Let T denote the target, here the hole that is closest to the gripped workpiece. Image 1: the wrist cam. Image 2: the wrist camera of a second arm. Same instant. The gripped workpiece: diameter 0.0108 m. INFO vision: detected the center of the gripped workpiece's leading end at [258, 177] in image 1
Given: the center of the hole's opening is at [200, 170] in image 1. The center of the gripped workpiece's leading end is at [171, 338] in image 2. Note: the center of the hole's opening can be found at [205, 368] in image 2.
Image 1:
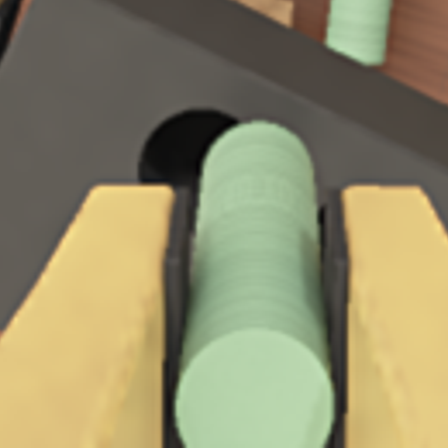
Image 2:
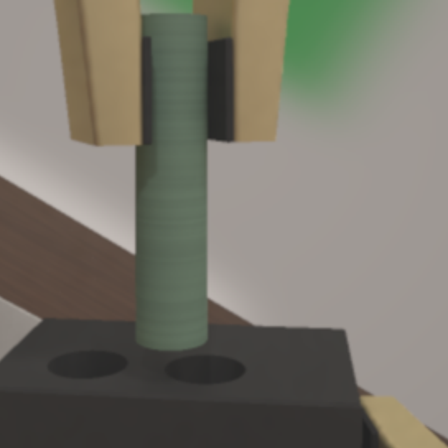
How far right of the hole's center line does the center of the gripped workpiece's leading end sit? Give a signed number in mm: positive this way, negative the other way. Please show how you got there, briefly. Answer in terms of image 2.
Tip at [171, 338], hole at [205, 368]
Gap along the axis ≈ 5.8 mm
Pushed straight in, it lands at [171, 376]
Its miss has a component of 33.7 px left
Scale that way ≈ 6.52 px/mm
Offset = 33.7 / 6.52 = 5.2 mm
So: -5.2
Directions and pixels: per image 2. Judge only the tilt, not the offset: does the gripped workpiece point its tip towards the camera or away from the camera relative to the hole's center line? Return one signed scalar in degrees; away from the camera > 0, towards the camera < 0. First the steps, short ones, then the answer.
If it were straight, the gripped workpiece would be seen about 72° from end-on
It's seen about 72° from end-on
Its back end leans 72 - 72 = 0°
So: 0
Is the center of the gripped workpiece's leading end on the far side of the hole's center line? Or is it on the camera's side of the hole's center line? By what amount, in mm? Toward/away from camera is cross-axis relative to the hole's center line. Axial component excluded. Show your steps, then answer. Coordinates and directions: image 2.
Image 2: tip at [171, 338], hole at [205, 368]
Image 1: tip at [258, 177], hole at [200, 170]
Let g be the gap along the axis, d the offset away from image 2's camera, and s the offset to the right in image 2
s ≈ -5.2 mm
In image 2 it looks 4.4 mm out along the axis: 0.94 g + 0.34 d + 0.01 s = 4.4
In image 1 it looks 0.1 mm out along the axis: 0.31 g + 0.93 d - 0.2 s = 0.1
Solving: g = 5.8 mm, d = -2.9 mm
So: Camera's side, 2.9 mm
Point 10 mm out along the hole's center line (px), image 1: [196, 204]
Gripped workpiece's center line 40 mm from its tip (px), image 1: [255, 353]
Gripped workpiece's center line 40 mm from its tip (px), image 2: [171, 73]
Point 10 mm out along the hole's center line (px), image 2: [205, 305]
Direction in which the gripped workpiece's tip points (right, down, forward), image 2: [0.00, 1.00, 0.03]
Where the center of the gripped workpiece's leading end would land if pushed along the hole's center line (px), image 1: [258, 159]
